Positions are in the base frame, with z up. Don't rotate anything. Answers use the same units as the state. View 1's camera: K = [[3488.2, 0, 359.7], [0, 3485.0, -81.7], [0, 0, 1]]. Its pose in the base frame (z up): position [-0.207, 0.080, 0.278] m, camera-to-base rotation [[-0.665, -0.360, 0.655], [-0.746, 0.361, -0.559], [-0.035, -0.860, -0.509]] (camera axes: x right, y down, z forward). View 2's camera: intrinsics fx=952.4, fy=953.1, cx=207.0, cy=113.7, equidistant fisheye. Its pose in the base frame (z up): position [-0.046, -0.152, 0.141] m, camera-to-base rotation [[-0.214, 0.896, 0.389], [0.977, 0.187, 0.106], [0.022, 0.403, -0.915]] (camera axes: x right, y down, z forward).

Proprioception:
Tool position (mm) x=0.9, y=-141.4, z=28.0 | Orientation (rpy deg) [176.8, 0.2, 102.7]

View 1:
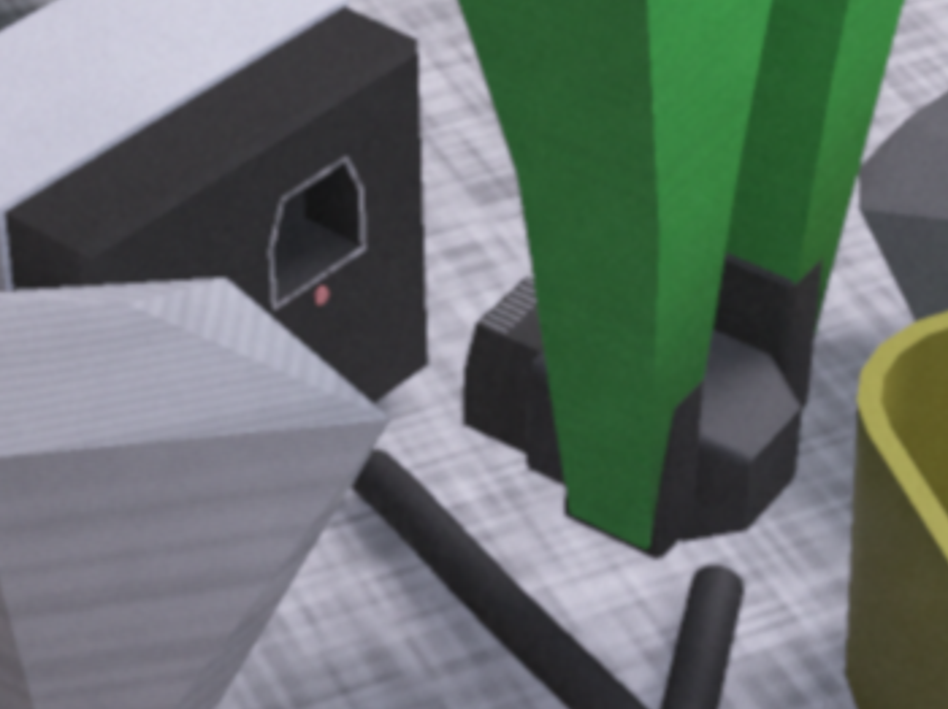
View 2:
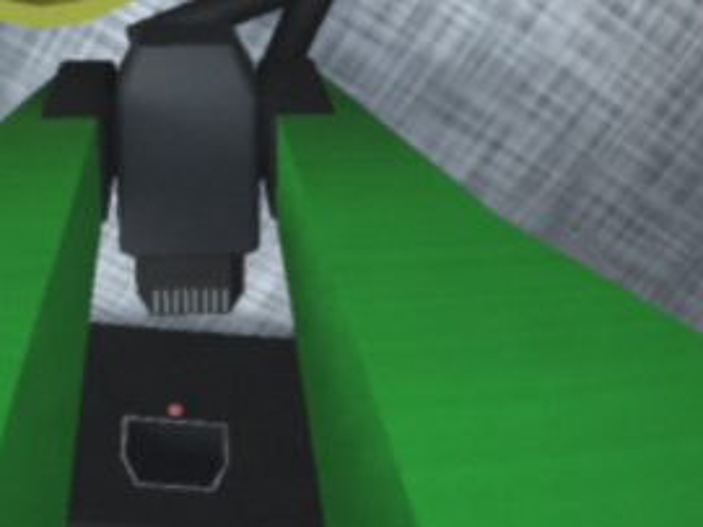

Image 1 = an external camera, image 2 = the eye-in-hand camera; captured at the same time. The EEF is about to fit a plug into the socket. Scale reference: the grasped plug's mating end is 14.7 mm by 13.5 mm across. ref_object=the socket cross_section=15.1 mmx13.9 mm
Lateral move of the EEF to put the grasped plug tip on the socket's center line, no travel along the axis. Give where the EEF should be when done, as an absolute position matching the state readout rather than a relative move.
x=0.8, y=-140.8, z=31.9
